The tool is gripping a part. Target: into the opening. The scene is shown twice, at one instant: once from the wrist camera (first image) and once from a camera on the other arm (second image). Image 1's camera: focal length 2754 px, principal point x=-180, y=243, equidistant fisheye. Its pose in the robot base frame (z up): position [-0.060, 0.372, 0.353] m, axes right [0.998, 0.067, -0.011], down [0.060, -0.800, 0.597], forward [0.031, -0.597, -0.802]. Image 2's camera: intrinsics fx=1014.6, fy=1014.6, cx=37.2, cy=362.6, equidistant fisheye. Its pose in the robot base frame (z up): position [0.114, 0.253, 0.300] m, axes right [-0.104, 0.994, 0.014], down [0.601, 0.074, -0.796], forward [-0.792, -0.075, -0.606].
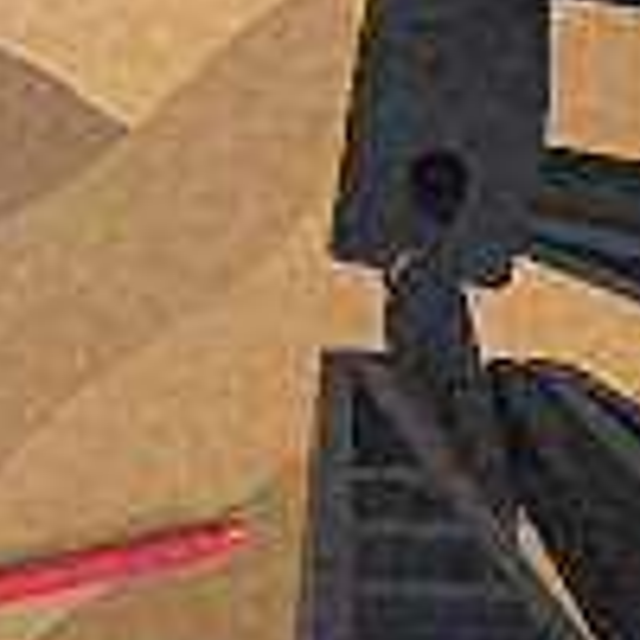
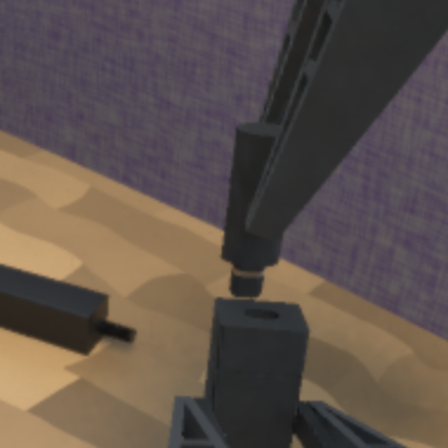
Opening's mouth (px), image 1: x=436, y=188
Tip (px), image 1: x=407, y=245
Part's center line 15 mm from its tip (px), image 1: x=443, y=398
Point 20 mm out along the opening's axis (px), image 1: x=418, y=382
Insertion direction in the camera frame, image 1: [0.23, -0.57, 0.79]
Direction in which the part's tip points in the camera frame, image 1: [0.03, -0.60, 0.80]
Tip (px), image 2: x=244, y=293
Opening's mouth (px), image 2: x=261, y=314
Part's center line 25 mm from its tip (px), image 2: x=265, y=144
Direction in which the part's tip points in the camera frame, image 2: [-0.01, 0.81, 0.59]
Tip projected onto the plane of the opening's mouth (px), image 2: x=242, y=310
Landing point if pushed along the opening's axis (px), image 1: x=410, y=220
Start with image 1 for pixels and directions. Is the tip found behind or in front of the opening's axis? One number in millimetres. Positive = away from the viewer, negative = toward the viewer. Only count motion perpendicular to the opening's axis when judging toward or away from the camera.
2.6
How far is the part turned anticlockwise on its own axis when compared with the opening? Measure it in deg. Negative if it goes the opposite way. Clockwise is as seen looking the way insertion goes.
0
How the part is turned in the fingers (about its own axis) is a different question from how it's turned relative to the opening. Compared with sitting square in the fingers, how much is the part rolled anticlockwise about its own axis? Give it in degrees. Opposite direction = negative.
0
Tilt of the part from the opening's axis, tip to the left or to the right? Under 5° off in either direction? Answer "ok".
Left
